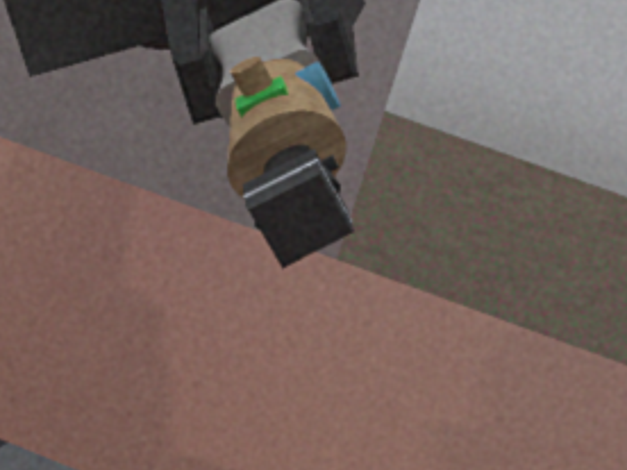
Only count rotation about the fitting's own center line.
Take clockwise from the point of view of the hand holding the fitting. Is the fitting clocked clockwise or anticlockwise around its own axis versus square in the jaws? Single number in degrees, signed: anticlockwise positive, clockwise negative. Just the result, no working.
-11
